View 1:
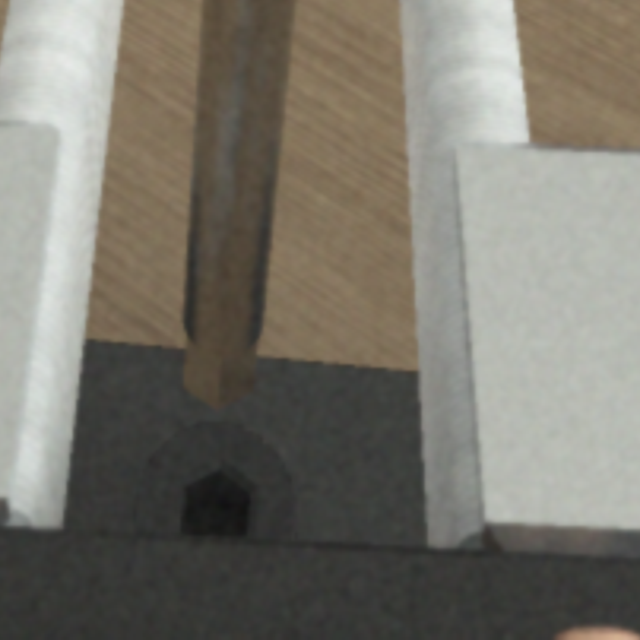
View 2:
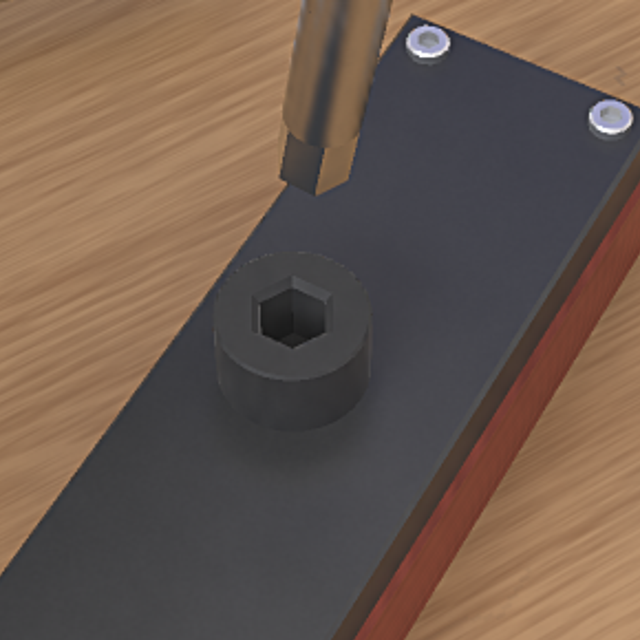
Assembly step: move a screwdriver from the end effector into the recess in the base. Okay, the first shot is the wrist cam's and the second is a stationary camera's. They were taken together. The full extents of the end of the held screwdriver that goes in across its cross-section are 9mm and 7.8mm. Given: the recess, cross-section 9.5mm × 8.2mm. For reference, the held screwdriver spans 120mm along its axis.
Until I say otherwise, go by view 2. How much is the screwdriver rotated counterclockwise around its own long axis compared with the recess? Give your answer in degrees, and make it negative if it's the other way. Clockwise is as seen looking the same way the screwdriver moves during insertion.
2.7

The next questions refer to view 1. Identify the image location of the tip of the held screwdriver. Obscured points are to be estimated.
x=218, y=373

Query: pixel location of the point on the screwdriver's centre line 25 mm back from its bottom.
x=230, y=226

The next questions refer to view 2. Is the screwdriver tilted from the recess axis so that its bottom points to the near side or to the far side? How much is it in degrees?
6.5 degrees to the far side

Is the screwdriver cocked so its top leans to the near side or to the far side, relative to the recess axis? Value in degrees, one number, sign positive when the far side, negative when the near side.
-6.5

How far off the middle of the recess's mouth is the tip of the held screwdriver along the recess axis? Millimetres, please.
29.8 mm

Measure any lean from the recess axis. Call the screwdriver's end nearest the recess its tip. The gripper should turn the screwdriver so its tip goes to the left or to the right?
So the tip goes to the right.

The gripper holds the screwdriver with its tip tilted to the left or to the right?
The tip is tilted to the left.

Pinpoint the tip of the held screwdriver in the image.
x=311, y=165

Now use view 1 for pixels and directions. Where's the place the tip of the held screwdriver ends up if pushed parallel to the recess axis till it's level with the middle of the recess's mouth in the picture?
x=218, y=480

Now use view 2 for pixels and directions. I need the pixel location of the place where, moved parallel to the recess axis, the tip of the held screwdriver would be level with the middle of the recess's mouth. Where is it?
x=314, y=323

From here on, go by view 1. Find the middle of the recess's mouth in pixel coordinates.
x=215, y=509

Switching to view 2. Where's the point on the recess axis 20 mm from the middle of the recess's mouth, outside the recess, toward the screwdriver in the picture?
x=289, y=210

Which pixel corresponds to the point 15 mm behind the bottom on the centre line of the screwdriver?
x=328, y=85

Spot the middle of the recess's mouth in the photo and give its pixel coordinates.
x=292, y=312

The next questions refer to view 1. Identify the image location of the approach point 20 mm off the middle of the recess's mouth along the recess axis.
x=215, y=440

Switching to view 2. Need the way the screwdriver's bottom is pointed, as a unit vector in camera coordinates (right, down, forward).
[-0.14, 0.41, 0.90]

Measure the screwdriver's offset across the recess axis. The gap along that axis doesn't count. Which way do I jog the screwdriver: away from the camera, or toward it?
away

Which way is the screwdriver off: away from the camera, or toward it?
toward
